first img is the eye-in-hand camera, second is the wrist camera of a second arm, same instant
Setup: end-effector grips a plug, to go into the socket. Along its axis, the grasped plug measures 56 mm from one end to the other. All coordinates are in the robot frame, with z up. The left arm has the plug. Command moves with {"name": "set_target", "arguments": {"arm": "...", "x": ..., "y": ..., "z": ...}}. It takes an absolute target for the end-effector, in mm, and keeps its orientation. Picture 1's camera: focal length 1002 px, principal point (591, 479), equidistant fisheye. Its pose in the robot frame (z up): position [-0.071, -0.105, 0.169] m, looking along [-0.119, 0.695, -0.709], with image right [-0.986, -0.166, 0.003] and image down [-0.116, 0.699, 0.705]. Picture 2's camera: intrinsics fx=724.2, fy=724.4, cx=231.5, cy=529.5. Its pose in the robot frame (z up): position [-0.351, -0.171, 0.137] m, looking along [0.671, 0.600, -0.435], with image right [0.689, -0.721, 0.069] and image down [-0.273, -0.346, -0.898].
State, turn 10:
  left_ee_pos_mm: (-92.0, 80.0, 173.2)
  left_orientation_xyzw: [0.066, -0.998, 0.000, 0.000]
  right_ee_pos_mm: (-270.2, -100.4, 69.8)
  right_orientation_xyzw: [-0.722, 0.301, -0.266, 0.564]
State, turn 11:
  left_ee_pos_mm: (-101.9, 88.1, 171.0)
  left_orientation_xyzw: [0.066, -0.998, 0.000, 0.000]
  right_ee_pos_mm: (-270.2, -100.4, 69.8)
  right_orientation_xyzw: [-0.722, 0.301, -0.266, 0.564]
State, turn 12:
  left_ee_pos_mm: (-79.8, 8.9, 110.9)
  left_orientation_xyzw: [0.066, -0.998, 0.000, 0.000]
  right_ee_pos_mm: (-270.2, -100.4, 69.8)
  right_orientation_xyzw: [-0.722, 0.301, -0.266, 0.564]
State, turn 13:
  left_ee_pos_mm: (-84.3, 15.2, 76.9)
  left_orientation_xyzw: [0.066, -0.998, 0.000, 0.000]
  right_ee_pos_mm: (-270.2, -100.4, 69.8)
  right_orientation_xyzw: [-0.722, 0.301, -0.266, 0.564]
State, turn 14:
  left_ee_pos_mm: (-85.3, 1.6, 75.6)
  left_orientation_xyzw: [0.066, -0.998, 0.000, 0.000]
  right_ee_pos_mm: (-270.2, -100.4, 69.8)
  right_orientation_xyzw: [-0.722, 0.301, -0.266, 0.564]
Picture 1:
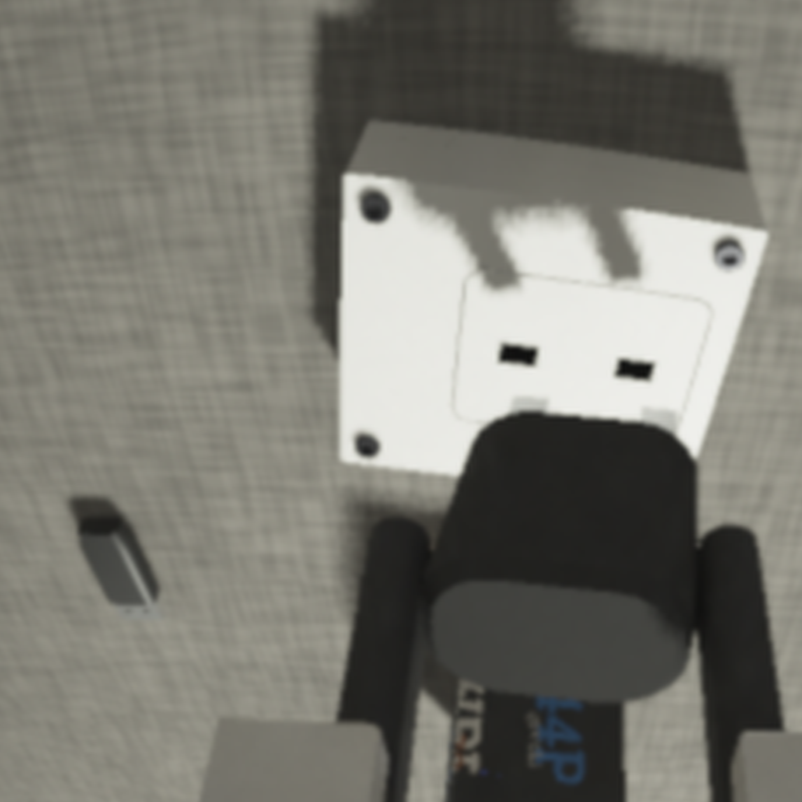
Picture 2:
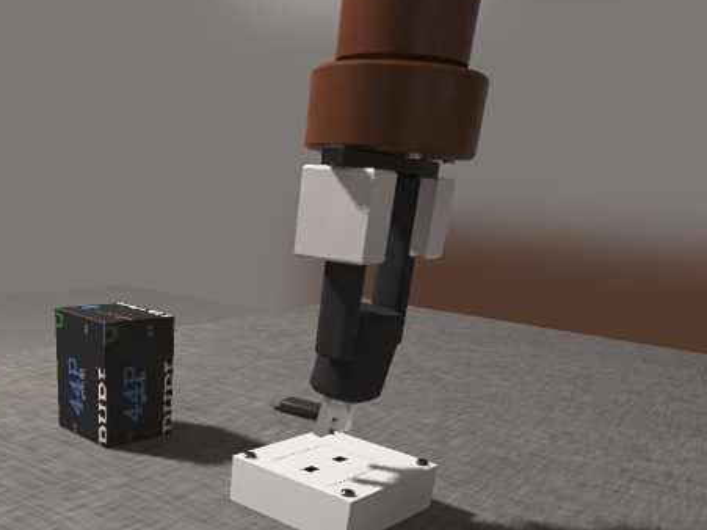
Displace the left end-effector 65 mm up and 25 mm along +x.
{"name": "set_target", "arguments": {"arm": "left", "x": -60.3, "y": 1.6, "z": 140.6}}
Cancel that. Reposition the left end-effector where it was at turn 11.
{"name": "set_target", "arguments": {"arm": "left", "x": -101.9, "y": 88.1, "z": 171.0}}
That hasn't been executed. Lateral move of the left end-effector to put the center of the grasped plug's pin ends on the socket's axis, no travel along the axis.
{"name": "set_target", "arguments": {"arm": "left", "x": -82.4, "y": 4.3, "z": 75.6}}
